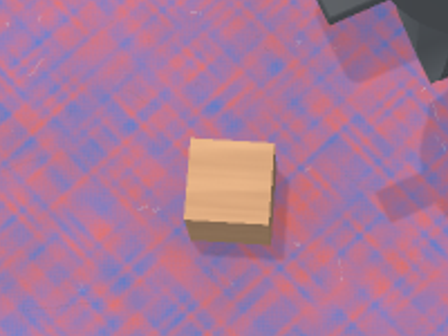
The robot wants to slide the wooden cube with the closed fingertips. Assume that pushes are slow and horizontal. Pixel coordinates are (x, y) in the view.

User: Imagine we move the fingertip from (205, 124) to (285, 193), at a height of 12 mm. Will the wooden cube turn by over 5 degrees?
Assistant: Yes
